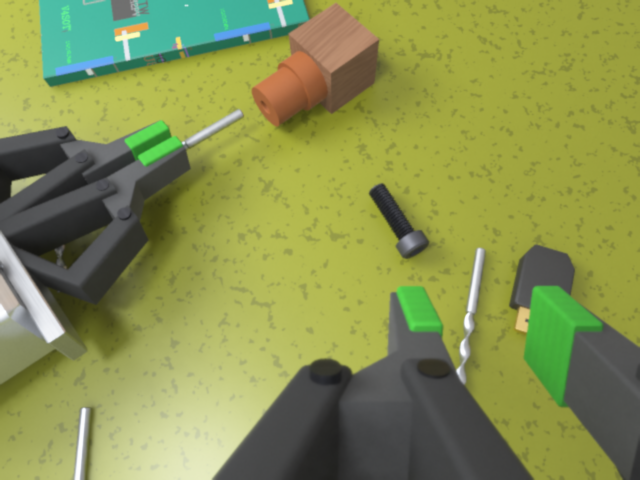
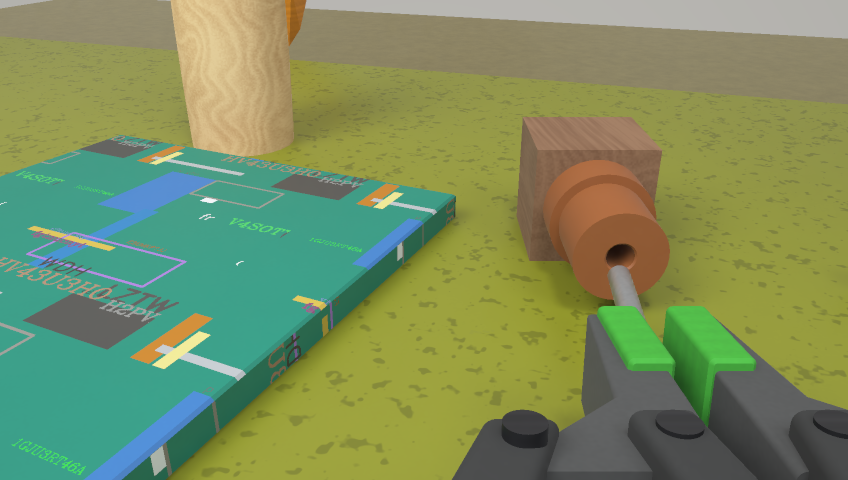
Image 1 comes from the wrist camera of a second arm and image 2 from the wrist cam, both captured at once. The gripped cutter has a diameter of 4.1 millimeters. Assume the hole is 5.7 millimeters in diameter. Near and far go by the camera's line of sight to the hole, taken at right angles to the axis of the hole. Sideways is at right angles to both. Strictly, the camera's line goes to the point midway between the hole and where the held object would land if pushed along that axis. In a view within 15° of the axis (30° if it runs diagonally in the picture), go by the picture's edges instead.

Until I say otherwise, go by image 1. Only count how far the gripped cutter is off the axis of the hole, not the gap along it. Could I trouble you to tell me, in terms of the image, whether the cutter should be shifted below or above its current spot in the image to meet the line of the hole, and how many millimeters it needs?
Below, 3.5 mm

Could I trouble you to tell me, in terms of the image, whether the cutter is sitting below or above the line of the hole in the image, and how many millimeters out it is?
Above, 3.5 mm

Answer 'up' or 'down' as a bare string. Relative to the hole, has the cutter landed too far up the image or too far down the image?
up

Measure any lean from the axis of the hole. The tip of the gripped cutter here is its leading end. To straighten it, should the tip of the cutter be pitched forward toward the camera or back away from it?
The tip should be pitched back away from the camera.

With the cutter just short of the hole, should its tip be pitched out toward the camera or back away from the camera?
Back away from the camera

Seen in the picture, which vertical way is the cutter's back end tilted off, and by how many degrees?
Up, 4°
